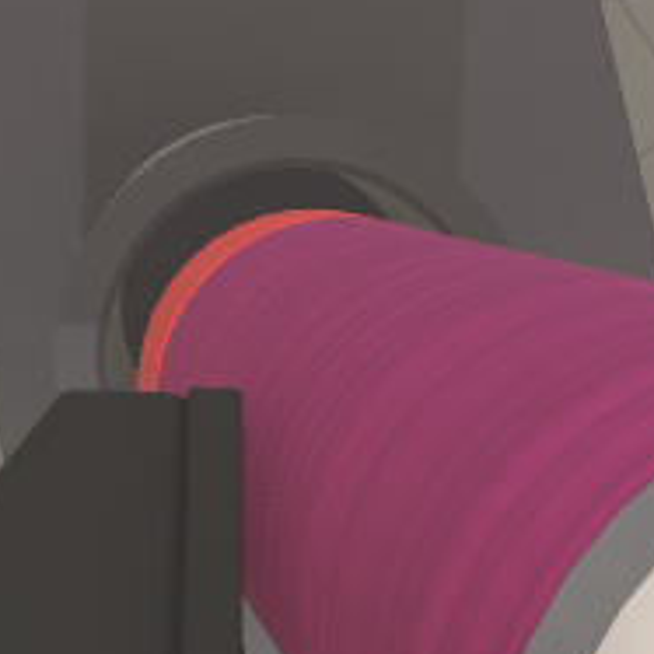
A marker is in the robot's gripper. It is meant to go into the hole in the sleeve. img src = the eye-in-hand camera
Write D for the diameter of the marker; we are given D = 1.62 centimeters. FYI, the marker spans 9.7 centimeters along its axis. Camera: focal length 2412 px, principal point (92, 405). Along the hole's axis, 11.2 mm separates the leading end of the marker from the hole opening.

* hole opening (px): (295, 357)
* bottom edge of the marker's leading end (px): (305, 528)
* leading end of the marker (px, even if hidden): (307, 380)
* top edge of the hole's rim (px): (296, 167)
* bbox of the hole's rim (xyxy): [107, 169, 483, 542]
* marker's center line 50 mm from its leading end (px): (595, 582)
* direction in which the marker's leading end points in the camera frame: [-0.07, -0.12, 0.99]
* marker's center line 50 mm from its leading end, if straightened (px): (410, 578)
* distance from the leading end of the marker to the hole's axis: 0.0 mm
